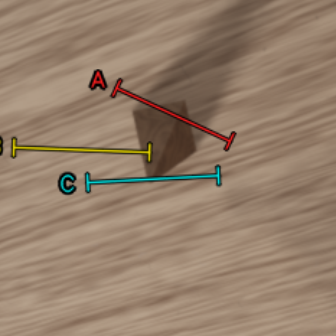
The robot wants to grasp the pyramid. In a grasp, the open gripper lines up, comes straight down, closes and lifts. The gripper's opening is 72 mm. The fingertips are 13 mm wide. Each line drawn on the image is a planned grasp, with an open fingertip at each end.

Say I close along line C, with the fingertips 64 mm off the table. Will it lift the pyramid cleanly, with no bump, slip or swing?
Yes
